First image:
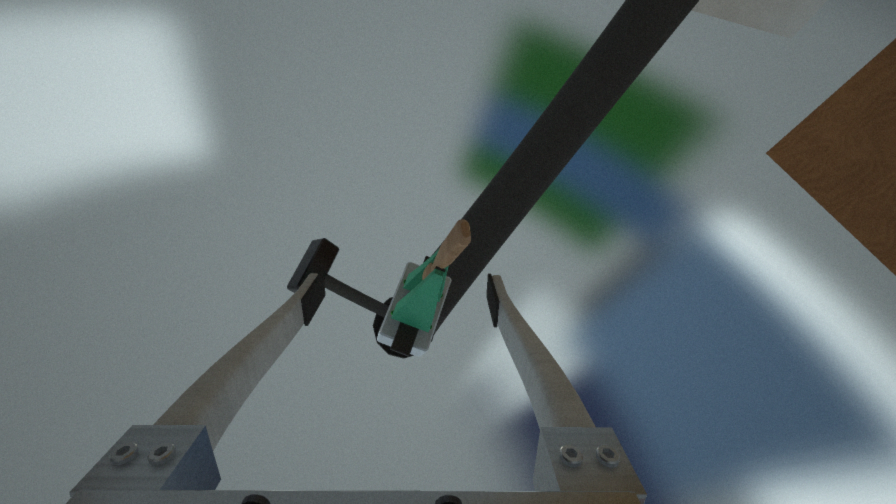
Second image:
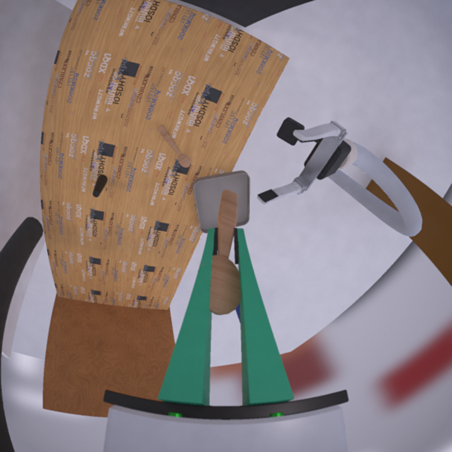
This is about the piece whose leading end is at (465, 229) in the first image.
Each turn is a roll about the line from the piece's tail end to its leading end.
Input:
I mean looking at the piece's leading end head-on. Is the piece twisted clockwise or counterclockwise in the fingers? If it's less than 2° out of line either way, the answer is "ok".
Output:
Counterclockwise
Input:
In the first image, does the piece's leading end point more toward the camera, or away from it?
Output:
Toward
